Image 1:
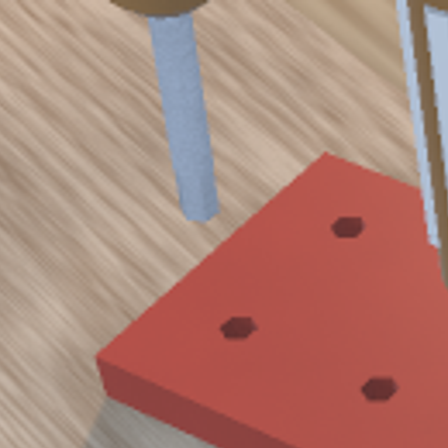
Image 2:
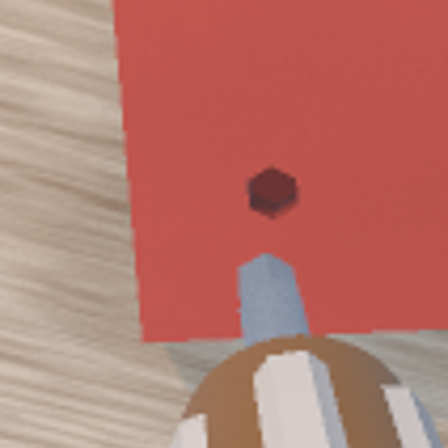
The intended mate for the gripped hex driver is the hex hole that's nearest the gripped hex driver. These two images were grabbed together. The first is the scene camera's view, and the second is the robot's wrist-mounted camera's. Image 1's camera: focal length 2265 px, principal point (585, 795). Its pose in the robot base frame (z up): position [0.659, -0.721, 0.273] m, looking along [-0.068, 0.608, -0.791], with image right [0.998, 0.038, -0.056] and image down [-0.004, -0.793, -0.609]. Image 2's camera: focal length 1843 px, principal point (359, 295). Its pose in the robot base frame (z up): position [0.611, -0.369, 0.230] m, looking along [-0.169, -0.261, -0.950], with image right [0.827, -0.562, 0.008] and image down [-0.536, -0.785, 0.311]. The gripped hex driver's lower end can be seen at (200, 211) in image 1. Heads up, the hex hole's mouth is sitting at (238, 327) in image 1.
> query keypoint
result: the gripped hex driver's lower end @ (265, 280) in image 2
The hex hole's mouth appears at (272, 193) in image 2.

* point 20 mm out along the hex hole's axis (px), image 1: (217, 237)
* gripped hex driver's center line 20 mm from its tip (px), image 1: (185, 115)
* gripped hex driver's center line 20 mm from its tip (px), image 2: (278, 342)
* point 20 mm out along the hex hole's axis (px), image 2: (266, 239)
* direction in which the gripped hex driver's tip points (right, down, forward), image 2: [-0.11, -0.32, 0.94]
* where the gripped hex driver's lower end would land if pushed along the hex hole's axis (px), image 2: (274, 213)
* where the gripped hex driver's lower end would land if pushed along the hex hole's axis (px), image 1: (229, 336)
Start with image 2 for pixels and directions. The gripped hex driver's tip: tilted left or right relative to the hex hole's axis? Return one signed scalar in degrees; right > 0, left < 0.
-6
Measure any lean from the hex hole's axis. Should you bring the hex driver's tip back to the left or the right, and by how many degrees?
The right, 6°
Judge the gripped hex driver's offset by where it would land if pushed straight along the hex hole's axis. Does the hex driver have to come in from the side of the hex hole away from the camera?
Yes
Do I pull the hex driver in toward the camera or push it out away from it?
Pull it in toward the camera, 2.5 mm.
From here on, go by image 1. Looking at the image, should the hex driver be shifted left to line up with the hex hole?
No
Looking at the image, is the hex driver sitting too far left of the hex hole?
Yes
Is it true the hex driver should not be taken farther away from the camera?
No
